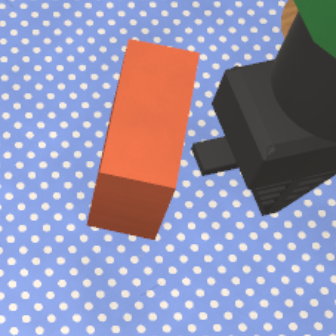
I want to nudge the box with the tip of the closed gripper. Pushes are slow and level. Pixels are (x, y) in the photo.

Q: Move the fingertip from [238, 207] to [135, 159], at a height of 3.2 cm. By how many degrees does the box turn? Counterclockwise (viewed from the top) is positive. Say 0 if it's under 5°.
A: -41
